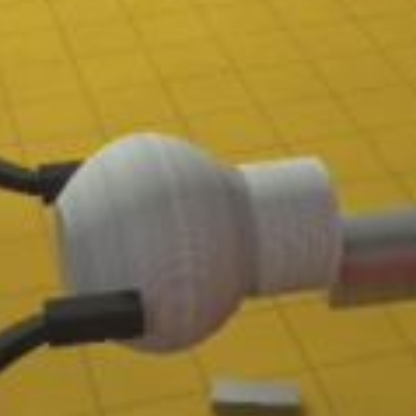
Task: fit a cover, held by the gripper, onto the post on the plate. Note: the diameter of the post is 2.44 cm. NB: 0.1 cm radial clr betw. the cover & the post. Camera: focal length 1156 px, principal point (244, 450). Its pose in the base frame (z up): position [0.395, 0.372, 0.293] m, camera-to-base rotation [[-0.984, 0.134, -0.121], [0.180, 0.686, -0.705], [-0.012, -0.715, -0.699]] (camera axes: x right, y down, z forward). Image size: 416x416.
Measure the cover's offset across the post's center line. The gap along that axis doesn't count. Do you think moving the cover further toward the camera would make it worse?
Yes

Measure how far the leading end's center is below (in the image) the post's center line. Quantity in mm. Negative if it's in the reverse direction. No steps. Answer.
-9.9

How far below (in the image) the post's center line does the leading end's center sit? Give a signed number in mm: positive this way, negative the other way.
-9.9

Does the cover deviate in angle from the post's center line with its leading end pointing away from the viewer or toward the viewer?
away

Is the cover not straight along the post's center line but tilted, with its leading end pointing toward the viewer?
no

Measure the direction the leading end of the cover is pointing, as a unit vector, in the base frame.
[-0.99, -0.11, -0.05]

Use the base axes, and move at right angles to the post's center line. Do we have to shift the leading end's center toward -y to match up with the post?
yes

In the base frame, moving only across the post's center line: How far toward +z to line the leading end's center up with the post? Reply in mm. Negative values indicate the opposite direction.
-18.0

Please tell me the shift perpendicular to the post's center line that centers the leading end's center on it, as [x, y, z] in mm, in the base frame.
[0.0, -8.4, -18.0]
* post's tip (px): (321, 263)
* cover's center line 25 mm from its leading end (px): (218, 236)
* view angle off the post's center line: 78 degrees
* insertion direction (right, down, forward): [0.98, -0.13, 0.12]
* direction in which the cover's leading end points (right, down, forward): [0.96, -0.18, 0.23]
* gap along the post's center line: 3.2 mm
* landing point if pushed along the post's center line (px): (332, 221)
